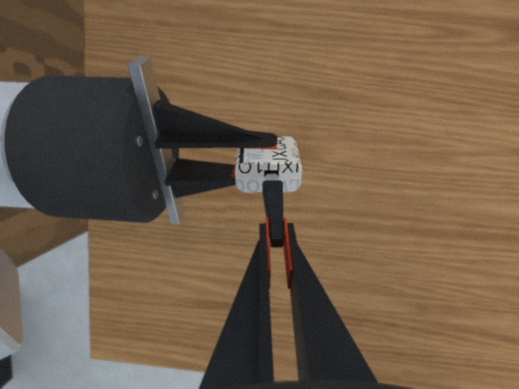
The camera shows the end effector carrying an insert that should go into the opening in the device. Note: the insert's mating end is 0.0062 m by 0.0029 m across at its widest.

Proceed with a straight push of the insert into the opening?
Yes. It's lined up and straight, so guide it straight in.

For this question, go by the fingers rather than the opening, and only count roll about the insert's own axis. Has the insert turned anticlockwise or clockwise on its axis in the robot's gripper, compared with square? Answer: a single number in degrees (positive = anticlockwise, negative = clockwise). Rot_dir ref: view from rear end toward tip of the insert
0

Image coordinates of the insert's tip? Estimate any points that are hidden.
[271, 175]

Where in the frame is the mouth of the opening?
[271, 173]

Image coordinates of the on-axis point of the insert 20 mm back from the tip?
[273, 201]

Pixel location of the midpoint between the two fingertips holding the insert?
[275, 227]

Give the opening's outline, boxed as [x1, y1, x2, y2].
[264, 170, 278, 176]

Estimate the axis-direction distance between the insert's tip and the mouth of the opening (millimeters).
1.1 mm

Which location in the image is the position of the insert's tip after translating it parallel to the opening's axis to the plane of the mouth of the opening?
[271, 173]
